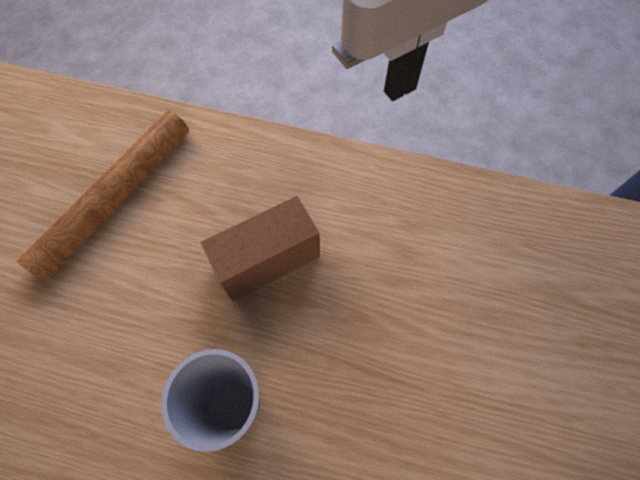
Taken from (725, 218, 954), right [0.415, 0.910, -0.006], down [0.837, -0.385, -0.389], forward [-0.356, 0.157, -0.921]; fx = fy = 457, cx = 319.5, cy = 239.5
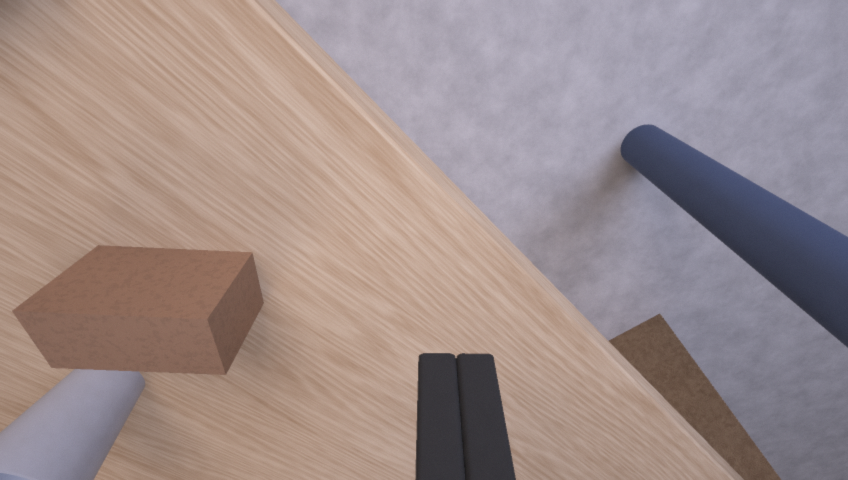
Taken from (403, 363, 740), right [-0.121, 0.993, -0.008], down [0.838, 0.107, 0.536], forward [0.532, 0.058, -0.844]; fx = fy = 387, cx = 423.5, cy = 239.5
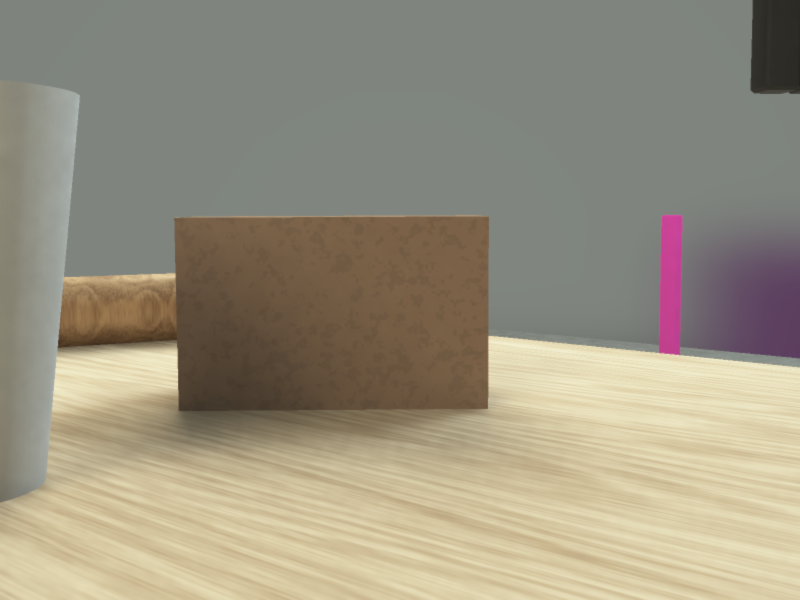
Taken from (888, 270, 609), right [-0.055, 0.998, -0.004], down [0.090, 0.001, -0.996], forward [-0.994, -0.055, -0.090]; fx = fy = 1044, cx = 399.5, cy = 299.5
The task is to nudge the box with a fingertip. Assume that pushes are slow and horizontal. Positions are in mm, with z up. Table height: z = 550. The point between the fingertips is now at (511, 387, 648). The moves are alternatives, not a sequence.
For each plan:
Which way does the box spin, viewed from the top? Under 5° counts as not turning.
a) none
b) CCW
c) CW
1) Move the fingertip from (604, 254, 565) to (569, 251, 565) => b
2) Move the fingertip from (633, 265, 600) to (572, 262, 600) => b
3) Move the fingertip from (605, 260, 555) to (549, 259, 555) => b
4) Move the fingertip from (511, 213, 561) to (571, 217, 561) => b
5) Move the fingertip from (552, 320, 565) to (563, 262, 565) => a
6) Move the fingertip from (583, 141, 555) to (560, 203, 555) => c
